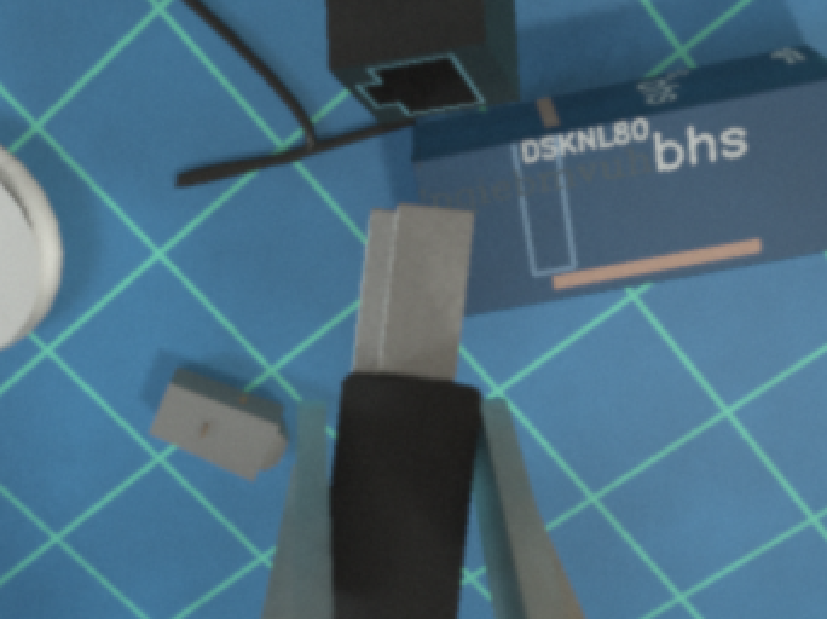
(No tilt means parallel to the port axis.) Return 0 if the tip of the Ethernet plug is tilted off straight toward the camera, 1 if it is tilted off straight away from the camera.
0
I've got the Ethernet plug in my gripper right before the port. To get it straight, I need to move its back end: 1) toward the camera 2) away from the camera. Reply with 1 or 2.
1
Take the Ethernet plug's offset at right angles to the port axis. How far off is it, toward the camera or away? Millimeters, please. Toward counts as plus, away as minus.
+2 mm
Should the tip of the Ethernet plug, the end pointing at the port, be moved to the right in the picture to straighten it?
No
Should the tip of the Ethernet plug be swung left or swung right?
It should be swung left.
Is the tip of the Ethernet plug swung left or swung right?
It's swung right.
